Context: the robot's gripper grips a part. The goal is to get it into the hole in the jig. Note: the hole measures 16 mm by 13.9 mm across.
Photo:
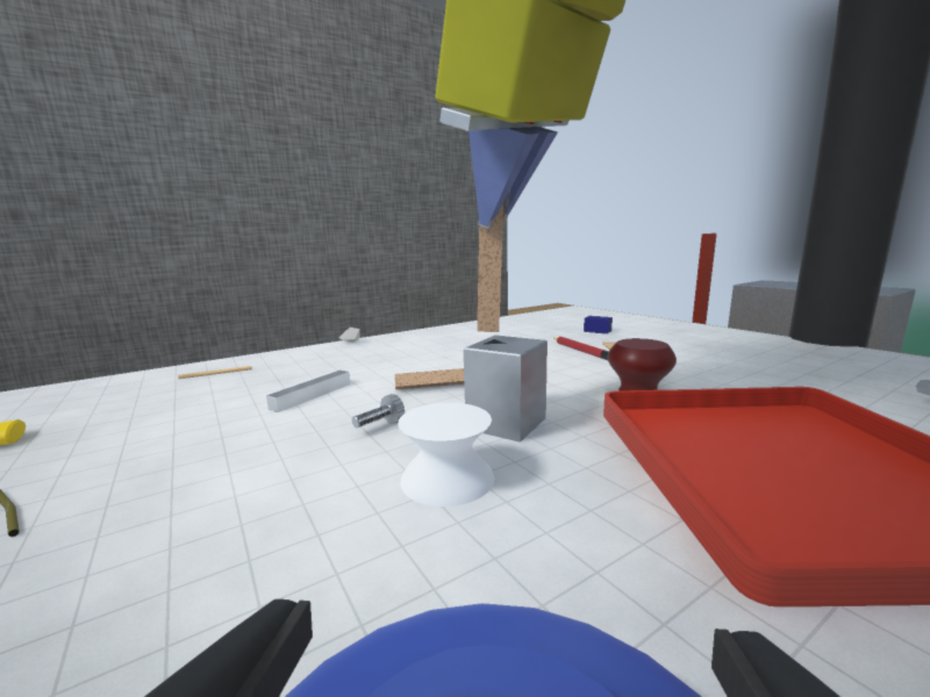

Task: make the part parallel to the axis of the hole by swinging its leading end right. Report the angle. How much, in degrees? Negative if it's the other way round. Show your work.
Leading end at [488, 330]
50 mm back along its center line: [490, 249]
If it were straight, that would be at [486, 249]
The difference has a component of 3.5 px right
At about 1.66 px/mm, that's 3.5 / 1.66 = 2.1 mm
Its tail end leans asin(2.1 / 50) = 2° that way, so its leading end points left
Final answer: 2

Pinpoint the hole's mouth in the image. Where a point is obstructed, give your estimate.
[494, 342]

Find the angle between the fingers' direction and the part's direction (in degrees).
24°

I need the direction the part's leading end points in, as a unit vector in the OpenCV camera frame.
[-0.01, 0.97, 0.24]

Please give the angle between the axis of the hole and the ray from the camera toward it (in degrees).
77°

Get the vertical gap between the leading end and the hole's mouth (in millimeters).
7.0 mm

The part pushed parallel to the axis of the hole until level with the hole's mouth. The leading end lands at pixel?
[488, 341]
